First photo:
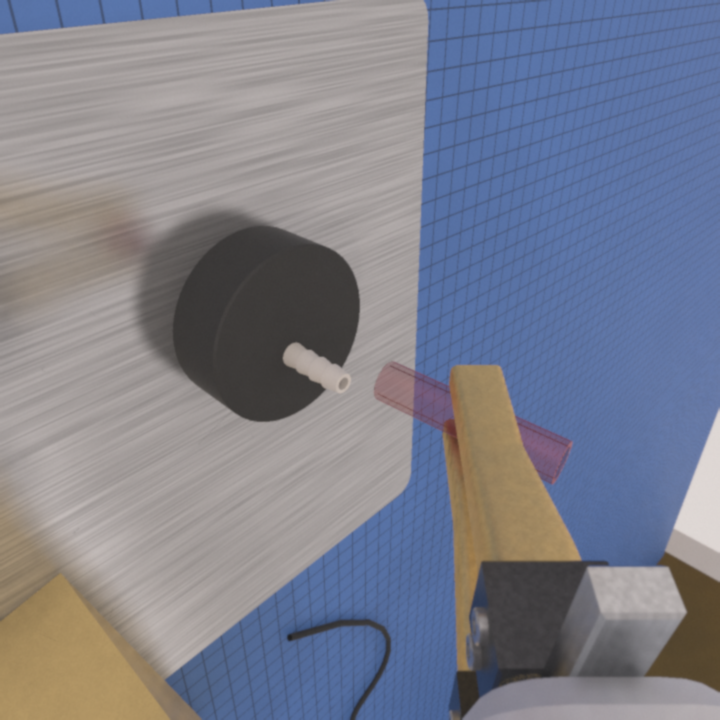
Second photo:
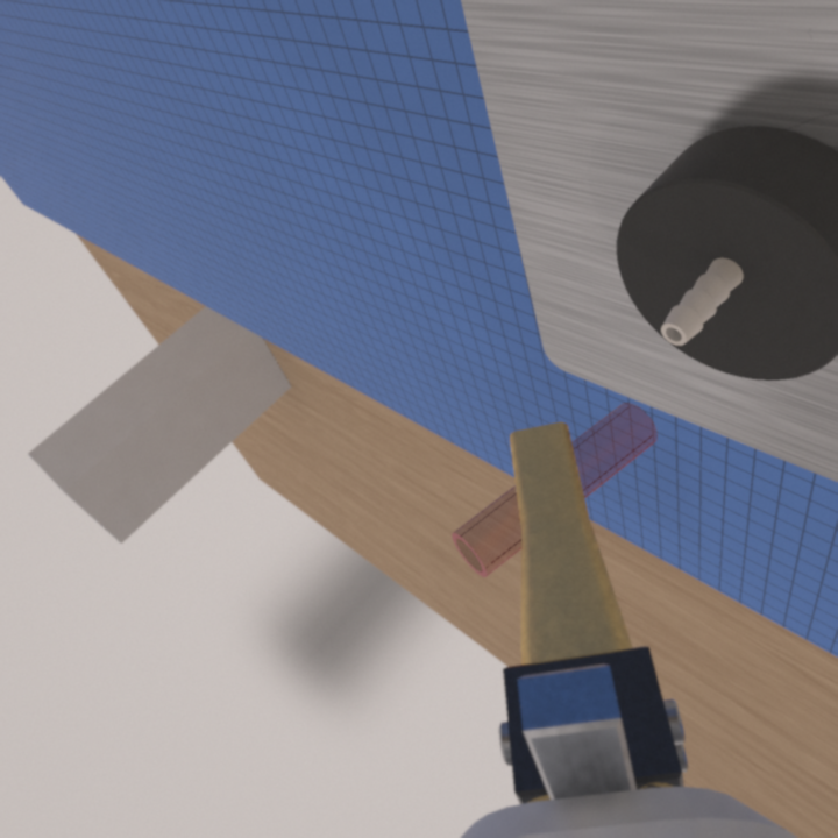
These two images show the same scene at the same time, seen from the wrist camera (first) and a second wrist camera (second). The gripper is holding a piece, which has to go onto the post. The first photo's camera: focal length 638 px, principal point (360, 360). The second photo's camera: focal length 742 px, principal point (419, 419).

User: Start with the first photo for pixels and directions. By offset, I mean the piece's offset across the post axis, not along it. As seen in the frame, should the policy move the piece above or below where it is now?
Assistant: Below
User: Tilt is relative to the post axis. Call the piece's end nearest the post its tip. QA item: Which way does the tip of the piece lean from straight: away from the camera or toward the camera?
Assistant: The tip leans 10° toward the camera.
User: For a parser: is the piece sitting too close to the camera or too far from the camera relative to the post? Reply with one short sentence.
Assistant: It is too close to the camera.
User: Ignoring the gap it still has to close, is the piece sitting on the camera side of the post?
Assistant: Yes
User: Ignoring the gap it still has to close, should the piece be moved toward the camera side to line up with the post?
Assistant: No
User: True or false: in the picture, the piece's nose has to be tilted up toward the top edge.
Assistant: True
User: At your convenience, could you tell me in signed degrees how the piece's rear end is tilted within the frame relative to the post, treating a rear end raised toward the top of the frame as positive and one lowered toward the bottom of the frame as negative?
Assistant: +4°
